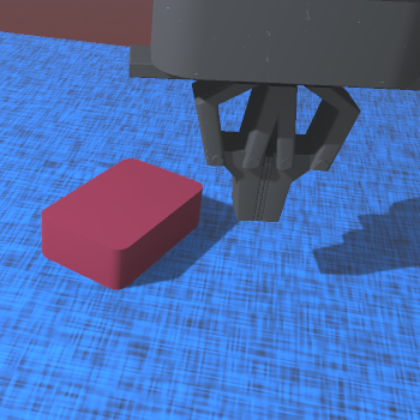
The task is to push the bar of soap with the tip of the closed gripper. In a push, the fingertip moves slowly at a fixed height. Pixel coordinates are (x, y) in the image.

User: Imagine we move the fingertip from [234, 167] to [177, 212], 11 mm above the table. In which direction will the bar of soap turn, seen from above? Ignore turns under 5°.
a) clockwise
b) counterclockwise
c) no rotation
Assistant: a
